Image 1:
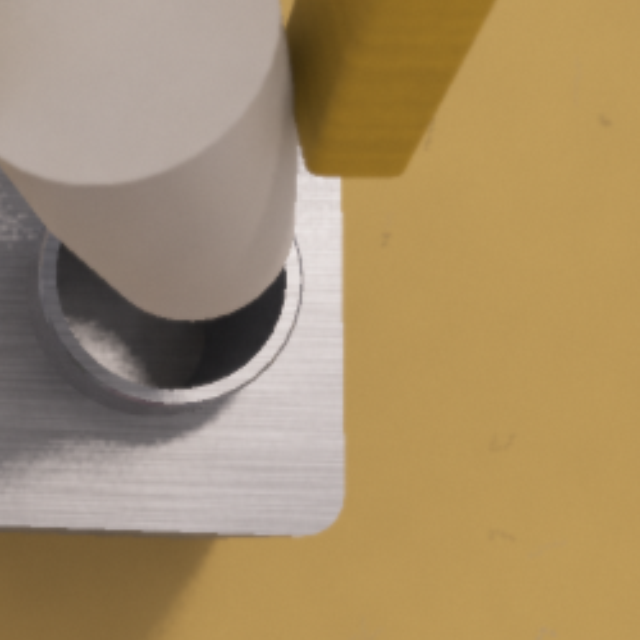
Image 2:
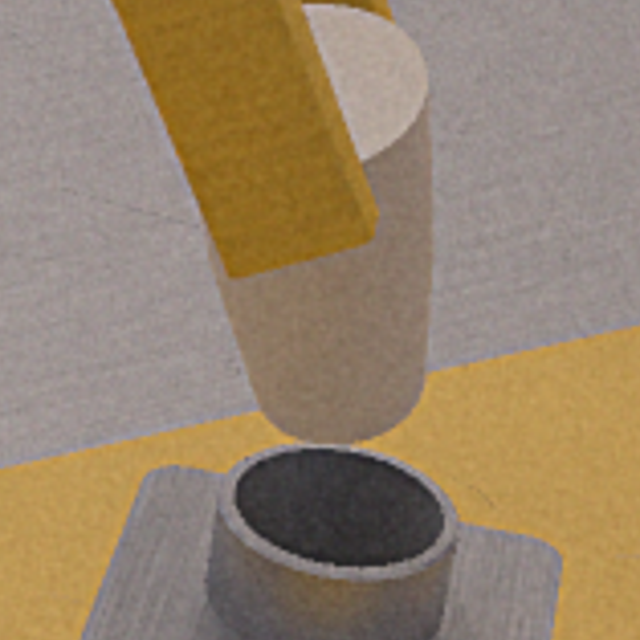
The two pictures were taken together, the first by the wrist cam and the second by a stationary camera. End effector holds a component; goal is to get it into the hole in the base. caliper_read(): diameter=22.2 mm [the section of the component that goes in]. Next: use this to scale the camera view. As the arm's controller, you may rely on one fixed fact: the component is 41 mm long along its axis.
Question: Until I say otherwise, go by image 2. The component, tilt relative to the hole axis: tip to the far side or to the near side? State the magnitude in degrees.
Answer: Far side, 18°
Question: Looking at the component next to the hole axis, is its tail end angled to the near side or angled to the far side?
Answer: Near side
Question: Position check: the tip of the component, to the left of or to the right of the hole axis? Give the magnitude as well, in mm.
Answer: Left, 2 mm
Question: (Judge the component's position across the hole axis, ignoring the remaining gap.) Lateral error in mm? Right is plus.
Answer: -2 mm
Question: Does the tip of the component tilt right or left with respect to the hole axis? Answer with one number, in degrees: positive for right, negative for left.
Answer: 11
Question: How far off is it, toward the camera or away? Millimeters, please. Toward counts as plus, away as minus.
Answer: +1 mm
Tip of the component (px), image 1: (193, 226)
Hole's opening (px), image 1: (170, 275)
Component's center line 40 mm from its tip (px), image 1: (108, 32)
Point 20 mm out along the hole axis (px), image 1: (211, 241)
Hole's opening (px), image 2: (339, 506)
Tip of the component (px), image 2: (339, 380)
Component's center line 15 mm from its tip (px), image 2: (326, 279)
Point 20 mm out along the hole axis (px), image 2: (366, 344)
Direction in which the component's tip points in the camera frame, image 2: [0.15, 0.65, 0.74]
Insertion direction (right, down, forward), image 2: [-0.10, 0.84, 0.53]
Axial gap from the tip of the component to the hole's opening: 16 mm
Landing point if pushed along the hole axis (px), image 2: (318, 506)
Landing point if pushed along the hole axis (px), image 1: (163, 254)
